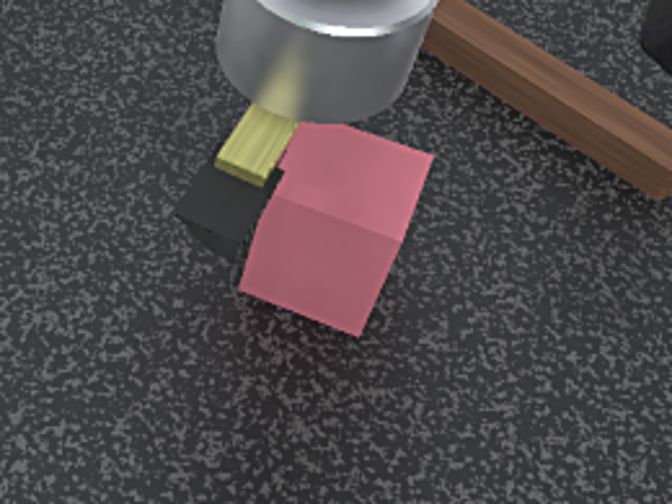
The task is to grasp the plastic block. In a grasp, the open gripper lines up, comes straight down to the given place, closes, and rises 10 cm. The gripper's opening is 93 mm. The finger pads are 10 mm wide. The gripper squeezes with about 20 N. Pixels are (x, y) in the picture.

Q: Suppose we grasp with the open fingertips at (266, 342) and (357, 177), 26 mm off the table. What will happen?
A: It's held firmly, and lifts cleanly.
